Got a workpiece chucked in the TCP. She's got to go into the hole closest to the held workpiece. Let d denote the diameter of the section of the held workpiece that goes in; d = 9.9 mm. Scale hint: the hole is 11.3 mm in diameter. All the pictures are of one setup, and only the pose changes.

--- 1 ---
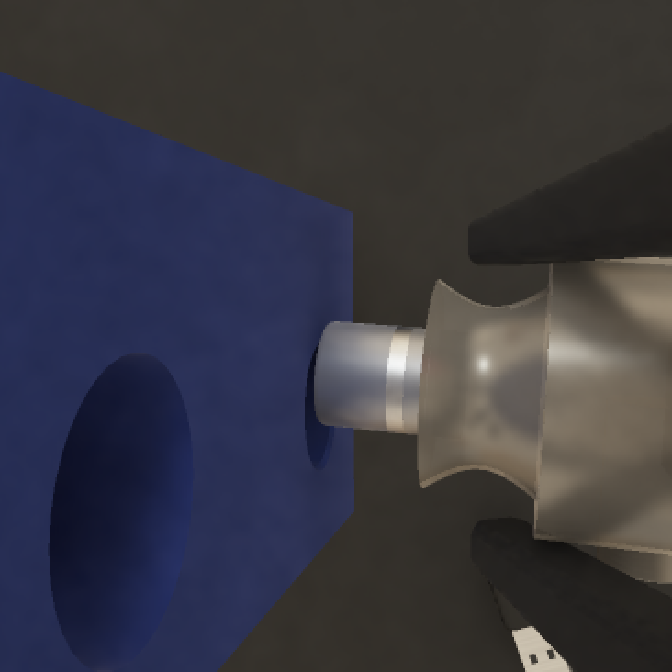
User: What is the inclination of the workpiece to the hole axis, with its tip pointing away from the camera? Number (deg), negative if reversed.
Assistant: -1
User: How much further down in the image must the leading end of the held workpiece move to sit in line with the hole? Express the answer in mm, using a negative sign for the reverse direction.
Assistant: 3
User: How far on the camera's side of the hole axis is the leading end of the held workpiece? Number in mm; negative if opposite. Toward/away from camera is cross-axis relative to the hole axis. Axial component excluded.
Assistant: 0
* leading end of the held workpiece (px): [326, 372]
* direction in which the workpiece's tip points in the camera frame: [-0.98, -0.06, 0.19]
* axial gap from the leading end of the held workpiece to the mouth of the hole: 1 mm

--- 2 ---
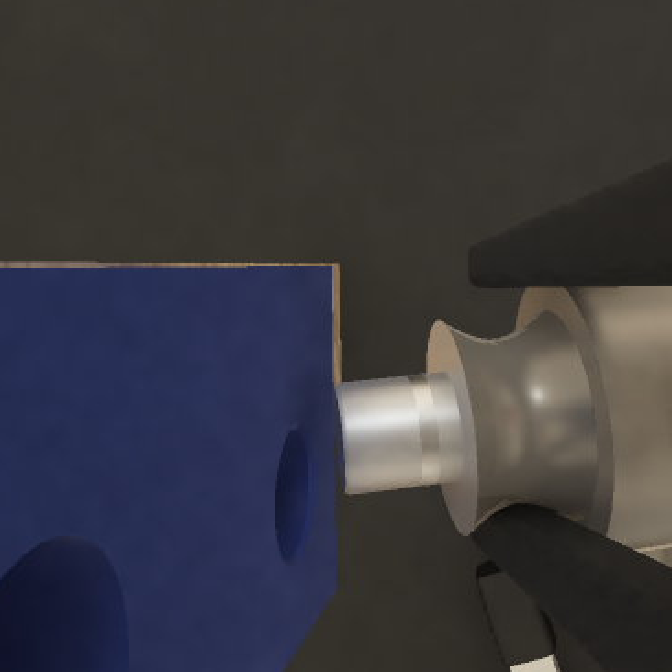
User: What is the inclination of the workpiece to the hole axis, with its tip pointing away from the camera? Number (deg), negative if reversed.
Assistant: -18
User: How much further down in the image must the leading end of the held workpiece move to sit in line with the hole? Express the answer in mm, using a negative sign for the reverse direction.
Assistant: 5
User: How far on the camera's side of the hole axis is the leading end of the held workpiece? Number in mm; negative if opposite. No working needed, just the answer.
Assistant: -2
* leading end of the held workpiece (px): [338, 438]
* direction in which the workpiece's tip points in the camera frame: [-0.99, 0.09, -0.12]
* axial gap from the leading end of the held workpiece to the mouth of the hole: 3 mm

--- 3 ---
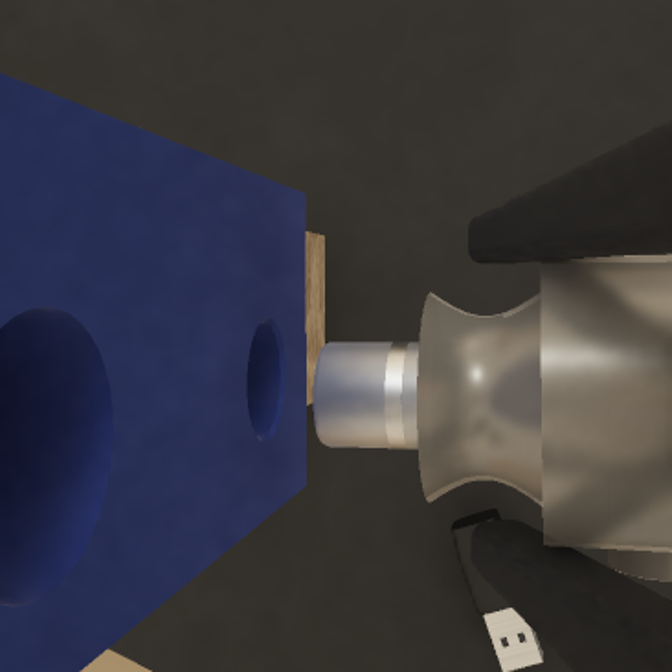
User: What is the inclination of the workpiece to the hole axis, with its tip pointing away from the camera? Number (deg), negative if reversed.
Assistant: 0
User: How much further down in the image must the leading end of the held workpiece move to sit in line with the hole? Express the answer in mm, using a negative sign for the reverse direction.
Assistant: -1
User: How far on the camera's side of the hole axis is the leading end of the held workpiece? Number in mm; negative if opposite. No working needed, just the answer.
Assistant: 1
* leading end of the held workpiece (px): [325, 393]
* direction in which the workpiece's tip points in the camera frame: [-0.98, 0.01, 0.20]
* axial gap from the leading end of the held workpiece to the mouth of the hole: 6 mm

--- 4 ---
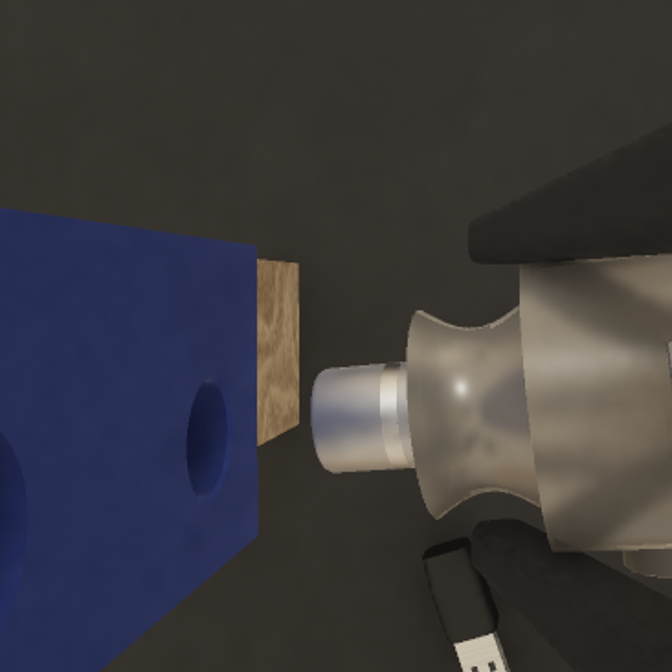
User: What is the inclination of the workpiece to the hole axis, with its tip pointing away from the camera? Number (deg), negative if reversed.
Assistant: 4
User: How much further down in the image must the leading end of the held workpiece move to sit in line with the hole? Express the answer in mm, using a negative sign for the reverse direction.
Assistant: 2
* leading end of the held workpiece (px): [326, 420]
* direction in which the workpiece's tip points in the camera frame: [-0.96, 0.12, 0.25]
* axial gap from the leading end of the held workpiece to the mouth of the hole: 12 mm

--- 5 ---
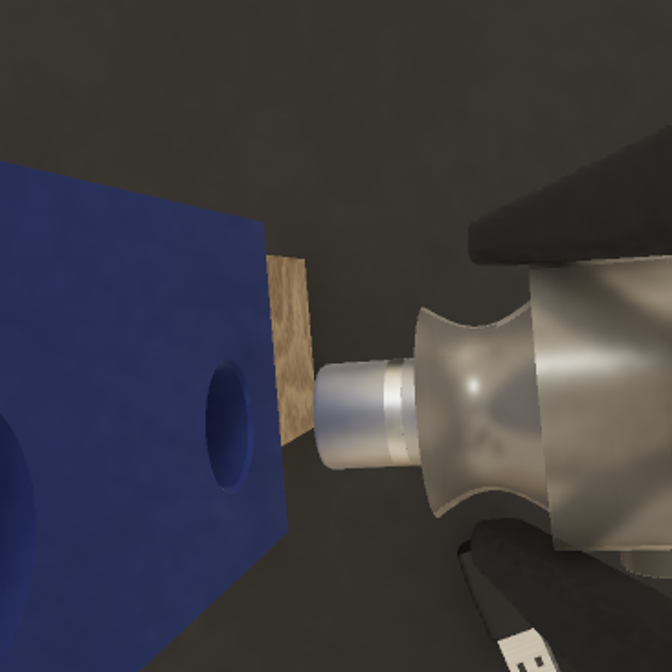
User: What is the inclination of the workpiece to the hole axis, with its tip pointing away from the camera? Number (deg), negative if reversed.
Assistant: 0
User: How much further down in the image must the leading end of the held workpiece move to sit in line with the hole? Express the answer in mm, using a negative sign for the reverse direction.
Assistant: 0
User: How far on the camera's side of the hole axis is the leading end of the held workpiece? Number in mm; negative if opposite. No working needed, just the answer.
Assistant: -5
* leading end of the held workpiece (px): [326, 416]
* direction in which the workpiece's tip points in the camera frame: [-0.97, 0.09, 0.20]
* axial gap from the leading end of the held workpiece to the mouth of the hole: 8 mm

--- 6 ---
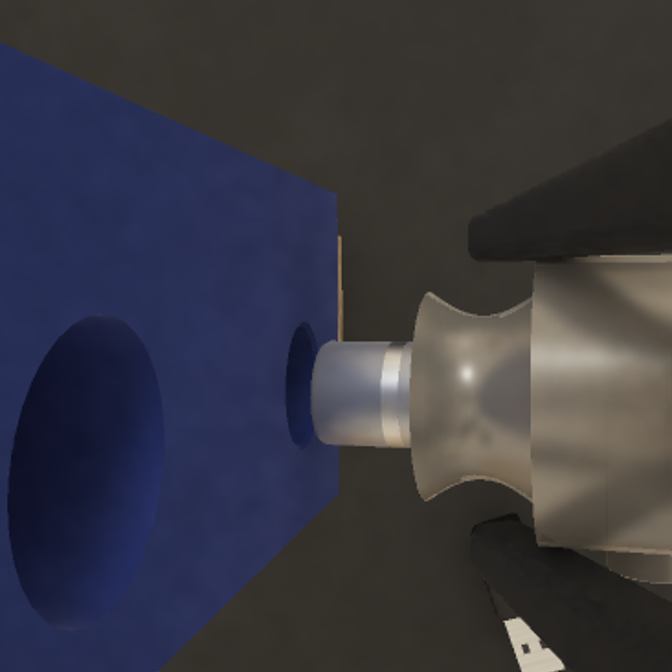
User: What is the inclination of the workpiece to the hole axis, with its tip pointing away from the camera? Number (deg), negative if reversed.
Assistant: 3
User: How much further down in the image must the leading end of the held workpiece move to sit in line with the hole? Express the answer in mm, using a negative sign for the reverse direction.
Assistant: -1
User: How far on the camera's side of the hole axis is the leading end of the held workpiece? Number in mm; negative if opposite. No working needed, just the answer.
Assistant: -1
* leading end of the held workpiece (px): [325, 392]
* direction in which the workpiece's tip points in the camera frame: [-0.97, 0.01, 0.25]
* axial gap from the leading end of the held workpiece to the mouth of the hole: 2 mm

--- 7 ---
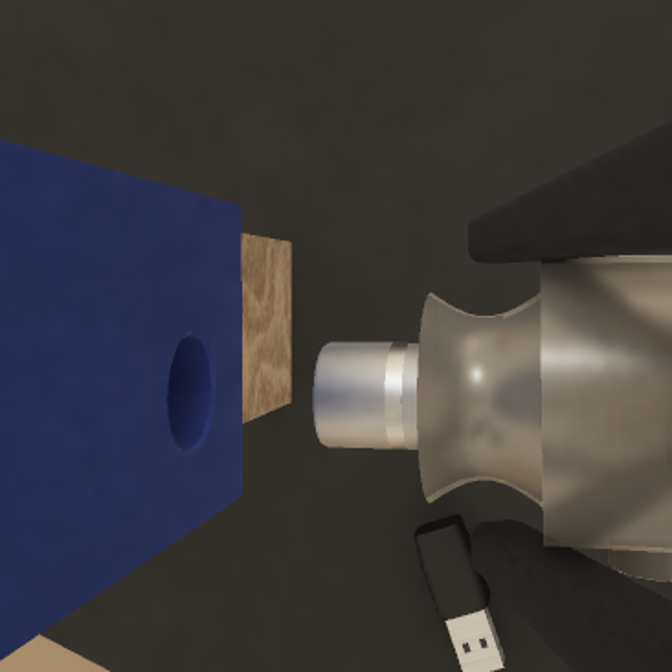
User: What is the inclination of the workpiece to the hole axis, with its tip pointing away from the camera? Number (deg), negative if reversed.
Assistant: 0
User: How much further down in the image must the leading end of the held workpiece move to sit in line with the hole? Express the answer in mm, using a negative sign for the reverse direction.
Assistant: 0
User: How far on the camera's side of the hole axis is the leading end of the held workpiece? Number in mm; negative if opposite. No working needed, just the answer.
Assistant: 0
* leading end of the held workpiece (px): [325, 394]
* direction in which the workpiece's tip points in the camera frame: [-0.98, 0.01, 0.20]
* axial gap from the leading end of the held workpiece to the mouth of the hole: 13 mm
